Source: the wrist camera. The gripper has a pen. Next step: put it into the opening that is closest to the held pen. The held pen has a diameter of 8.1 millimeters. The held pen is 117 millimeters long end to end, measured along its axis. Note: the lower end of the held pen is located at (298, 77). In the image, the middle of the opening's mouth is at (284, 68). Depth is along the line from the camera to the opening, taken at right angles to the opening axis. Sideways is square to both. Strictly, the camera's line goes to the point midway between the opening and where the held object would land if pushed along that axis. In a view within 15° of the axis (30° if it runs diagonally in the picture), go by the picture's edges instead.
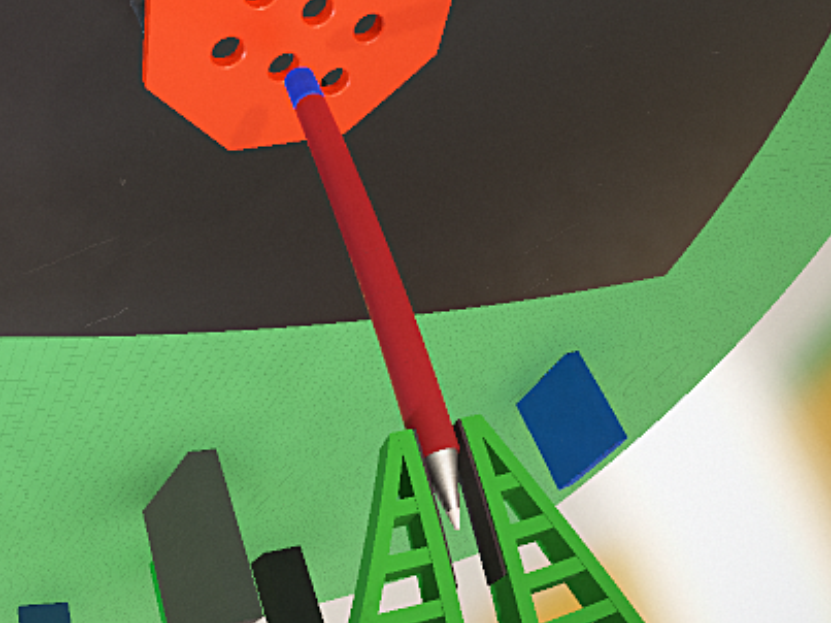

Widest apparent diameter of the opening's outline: 34 px
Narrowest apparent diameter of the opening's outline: 25 px
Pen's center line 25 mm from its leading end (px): (326, 144)
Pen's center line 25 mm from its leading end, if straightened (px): (339, 141)
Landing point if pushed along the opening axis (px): (284, 56)

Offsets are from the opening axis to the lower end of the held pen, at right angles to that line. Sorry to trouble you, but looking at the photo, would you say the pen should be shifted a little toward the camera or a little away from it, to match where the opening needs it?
away

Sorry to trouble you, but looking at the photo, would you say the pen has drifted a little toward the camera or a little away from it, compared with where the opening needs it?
toward

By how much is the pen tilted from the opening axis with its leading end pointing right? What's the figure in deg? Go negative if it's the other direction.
6

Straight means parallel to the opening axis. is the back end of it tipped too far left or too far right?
left
